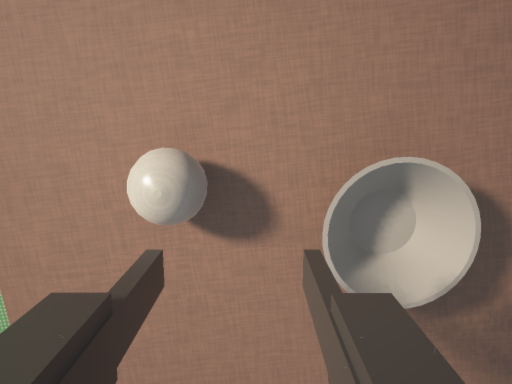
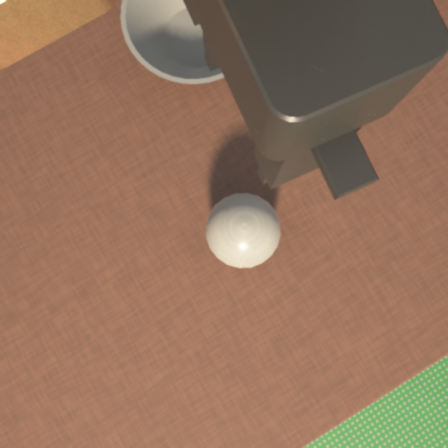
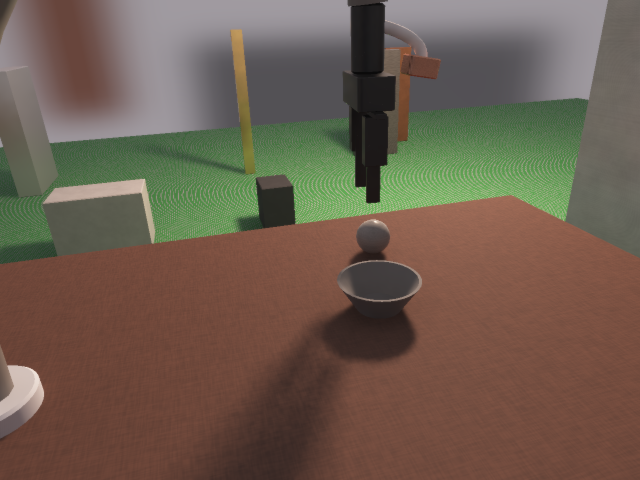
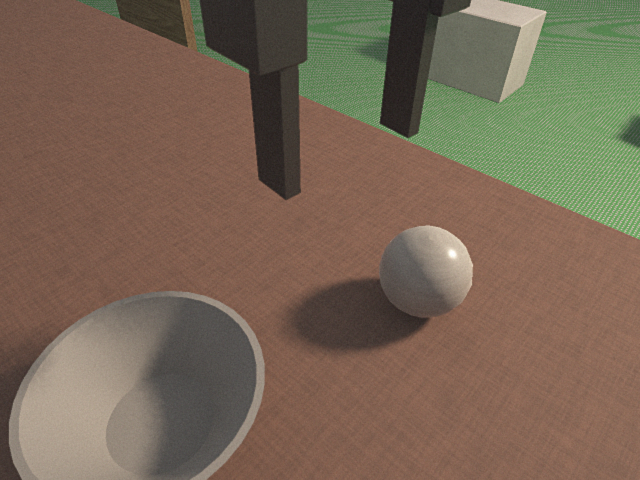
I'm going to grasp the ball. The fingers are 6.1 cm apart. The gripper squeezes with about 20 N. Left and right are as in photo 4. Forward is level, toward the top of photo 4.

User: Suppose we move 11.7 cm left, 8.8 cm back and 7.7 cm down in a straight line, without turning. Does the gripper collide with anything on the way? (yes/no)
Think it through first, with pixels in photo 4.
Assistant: Path of the gripper's tip: (344, 154) to (42, 443)
Height above the table: 11.3 cm to 3.5 cm
Nothing is in the way.
Answer: no
